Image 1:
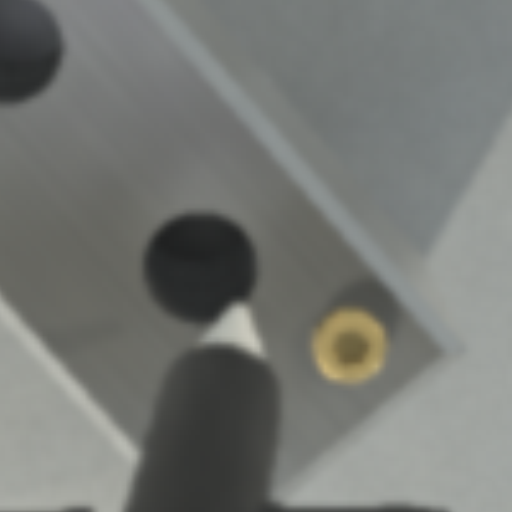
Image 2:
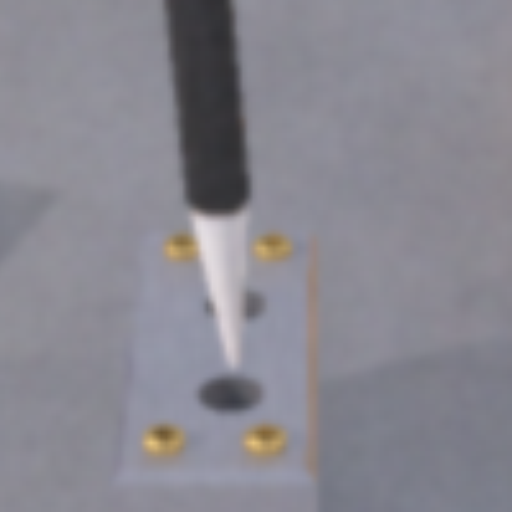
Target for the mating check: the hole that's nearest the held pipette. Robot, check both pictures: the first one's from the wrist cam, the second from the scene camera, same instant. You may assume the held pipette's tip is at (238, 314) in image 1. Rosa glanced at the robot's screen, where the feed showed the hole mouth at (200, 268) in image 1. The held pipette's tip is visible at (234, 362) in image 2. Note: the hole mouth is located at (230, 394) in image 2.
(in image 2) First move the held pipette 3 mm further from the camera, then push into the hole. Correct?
Not yet. Tilt the held pipette's tail end 4° to the right and 3° nearer to the camera, pivoting on its tip. Then make that move, and guide it straight in.
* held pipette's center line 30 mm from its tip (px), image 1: (206, 469)
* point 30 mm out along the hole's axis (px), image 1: (210, 401)
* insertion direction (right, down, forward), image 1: [0.03, -0.16, 0.99]
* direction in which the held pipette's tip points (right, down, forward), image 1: [0.11, -0.17, 0.98]
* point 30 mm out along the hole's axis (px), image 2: (224, 133)
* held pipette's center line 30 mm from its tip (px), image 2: (207, 88)
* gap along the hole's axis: 6 mm
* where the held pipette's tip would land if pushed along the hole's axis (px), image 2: (236, 407)
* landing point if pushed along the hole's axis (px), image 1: (235, 292)
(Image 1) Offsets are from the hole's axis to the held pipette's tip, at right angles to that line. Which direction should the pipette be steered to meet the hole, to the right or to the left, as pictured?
It should be steered to the left.
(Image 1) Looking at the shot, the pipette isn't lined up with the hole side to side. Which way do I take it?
Left
